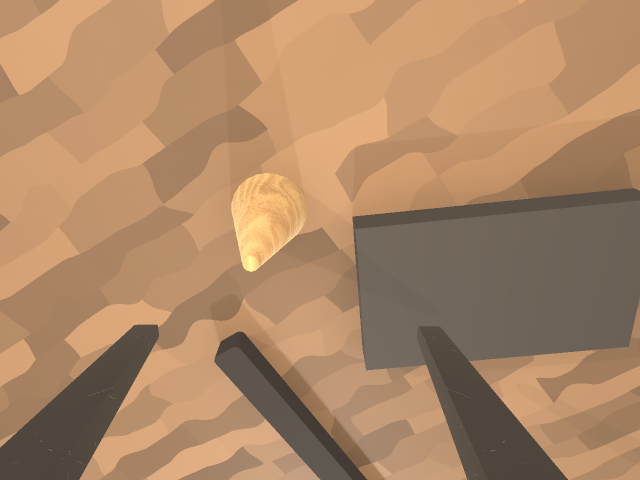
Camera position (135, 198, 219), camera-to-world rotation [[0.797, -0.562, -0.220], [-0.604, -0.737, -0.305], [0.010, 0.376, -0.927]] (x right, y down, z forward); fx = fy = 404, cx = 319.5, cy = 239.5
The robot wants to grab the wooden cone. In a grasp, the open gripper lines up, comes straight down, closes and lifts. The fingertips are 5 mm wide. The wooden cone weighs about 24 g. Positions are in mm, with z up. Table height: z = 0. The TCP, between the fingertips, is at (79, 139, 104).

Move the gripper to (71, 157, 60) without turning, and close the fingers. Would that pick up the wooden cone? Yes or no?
Yes

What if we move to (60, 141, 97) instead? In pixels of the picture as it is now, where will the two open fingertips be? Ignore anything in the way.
(124, 343) and (366, 344)
